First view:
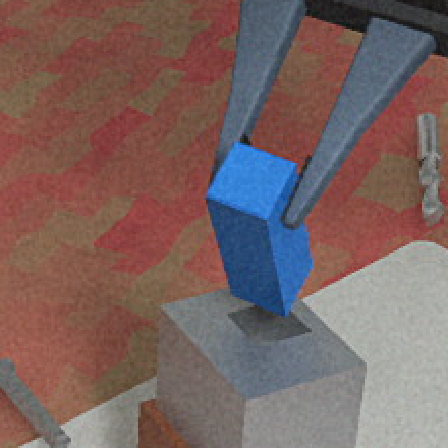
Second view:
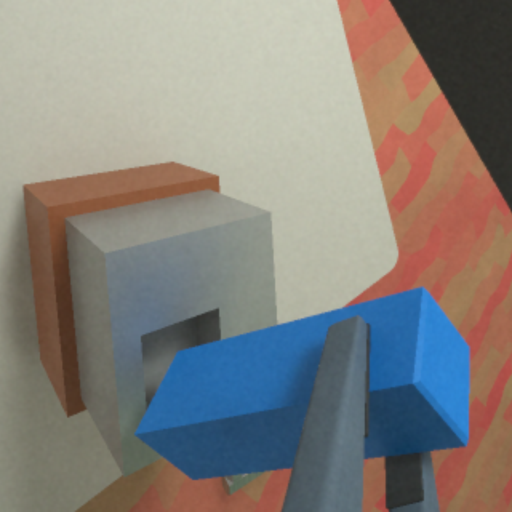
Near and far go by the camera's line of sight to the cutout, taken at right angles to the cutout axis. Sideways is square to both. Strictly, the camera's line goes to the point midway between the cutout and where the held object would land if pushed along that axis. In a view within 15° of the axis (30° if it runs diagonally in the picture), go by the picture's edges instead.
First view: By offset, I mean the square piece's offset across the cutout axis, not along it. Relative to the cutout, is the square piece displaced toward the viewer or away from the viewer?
Away from the viewer
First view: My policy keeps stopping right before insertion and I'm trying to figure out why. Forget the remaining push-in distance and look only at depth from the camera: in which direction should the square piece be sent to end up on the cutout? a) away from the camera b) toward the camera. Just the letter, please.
b
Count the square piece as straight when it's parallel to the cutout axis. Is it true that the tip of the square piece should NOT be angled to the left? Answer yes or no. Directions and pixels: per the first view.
no
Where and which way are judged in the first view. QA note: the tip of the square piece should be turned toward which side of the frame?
Left
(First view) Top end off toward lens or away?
toward
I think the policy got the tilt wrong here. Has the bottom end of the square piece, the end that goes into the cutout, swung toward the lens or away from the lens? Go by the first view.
away
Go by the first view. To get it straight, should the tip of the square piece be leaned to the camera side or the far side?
Lean it 32.4° to the camera side.
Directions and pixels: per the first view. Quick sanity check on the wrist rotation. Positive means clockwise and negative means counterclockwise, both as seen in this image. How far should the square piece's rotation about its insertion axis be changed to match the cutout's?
33.1°
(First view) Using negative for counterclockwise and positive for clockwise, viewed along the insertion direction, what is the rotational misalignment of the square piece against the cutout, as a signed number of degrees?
-33.1°
